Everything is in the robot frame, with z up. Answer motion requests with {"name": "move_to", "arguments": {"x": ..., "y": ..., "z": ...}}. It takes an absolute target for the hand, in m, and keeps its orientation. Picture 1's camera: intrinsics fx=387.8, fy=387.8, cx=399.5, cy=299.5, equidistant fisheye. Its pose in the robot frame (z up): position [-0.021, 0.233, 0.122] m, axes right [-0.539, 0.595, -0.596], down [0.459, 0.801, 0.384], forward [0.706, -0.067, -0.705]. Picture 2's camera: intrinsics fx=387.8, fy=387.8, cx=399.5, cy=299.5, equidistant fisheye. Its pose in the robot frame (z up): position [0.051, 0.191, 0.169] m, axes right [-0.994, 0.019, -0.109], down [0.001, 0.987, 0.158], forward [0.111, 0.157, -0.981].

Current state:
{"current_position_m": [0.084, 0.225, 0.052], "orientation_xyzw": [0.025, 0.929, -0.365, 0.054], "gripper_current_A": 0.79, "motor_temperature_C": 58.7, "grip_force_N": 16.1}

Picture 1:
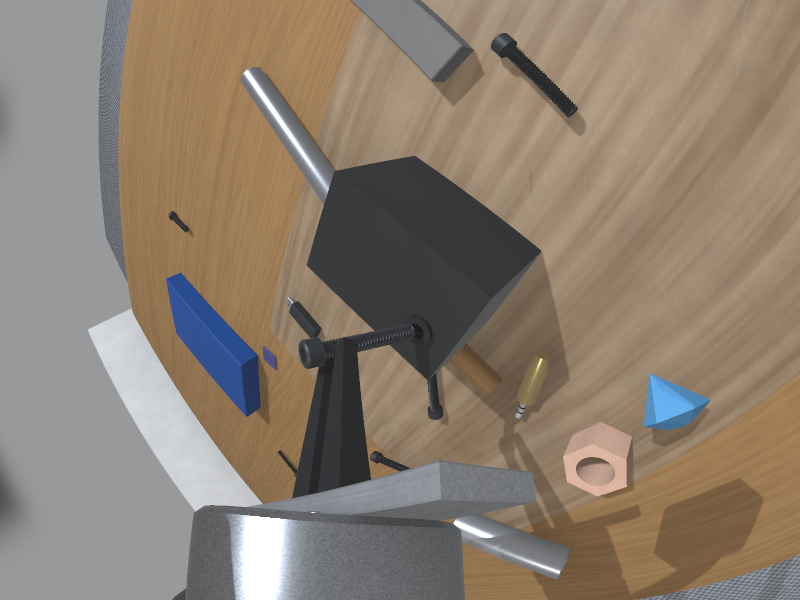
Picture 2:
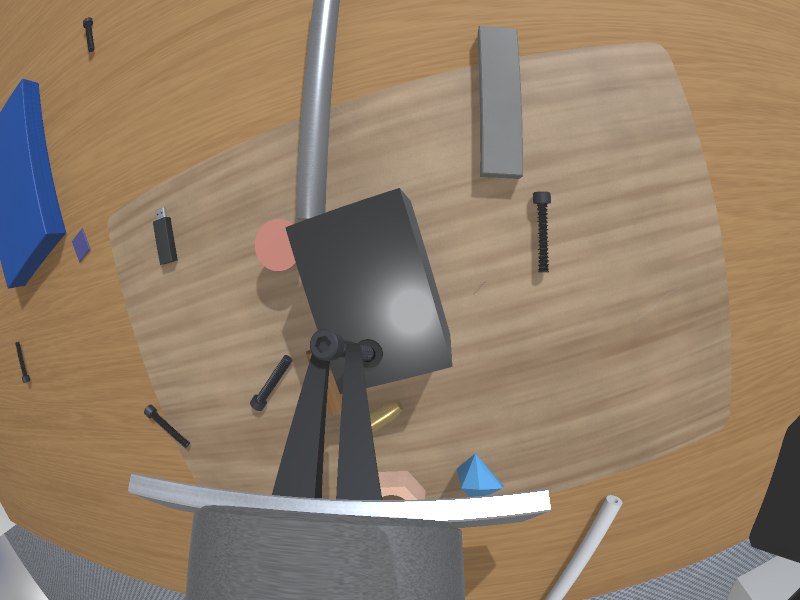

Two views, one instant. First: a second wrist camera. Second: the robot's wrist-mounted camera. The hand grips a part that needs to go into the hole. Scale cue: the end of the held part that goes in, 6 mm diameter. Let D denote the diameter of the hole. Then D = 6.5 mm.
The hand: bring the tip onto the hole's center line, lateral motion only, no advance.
{"name": "move_to", "arguments": {"x": 0.084, "y": 0.226, "z": 0.052}}
